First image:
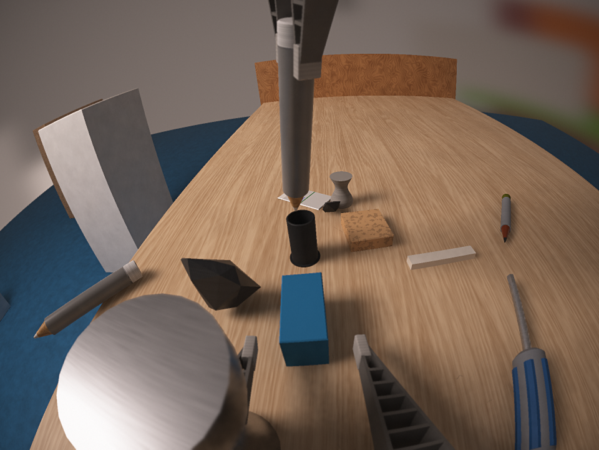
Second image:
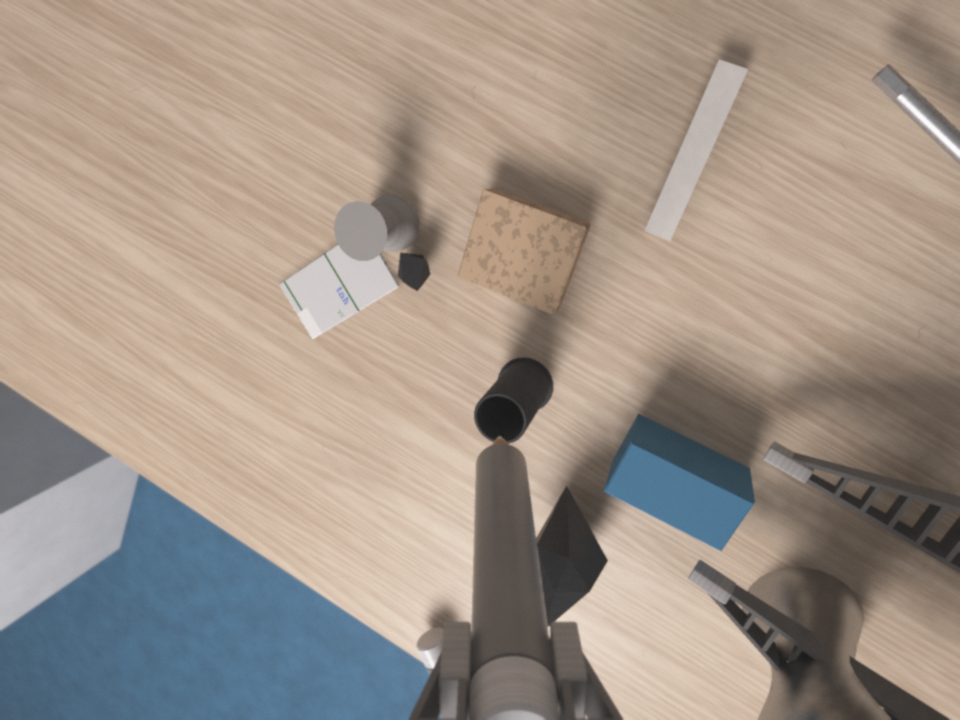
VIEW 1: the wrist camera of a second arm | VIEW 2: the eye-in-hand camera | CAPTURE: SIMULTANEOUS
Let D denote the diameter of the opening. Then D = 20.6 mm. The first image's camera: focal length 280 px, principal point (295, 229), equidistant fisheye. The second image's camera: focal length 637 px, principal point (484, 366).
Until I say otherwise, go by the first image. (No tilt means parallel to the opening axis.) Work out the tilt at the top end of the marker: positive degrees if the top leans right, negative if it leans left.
+5°
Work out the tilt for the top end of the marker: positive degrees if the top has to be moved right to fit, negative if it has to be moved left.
-5°
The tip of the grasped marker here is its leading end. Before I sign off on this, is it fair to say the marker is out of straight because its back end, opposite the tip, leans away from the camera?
No
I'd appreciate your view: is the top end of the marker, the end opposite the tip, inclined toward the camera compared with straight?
Yes
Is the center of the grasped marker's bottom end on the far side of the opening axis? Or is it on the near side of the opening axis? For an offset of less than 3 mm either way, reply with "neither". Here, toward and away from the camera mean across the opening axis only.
near side
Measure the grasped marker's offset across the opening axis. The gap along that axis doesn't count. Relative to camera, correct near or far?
Far
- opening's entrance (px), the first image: (300, 217)
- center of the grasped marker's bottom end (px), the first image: (295, 210)
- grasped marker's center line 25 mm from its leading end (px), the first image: (295, 186)
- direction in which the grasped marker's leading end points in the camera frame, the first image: [0.00, 0.61, 0.79]
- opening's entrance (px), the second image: (499, 419)
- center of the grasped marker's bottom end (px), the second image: (499, 438)
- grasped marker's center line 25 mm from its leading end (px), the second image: (501, 468)
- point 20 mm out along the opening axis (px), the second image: (485, 439)
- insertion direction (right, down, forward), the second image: [0.31, -0.31, 0.90]
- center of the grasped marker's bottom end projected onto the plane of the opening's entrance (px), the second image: (506, 429)
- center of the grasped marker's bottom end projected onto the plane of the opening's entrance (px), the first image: (296, 220)
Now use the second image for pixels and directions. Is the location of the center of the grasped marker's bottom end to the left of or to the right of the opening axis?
right
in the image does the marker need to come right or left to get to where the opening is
left
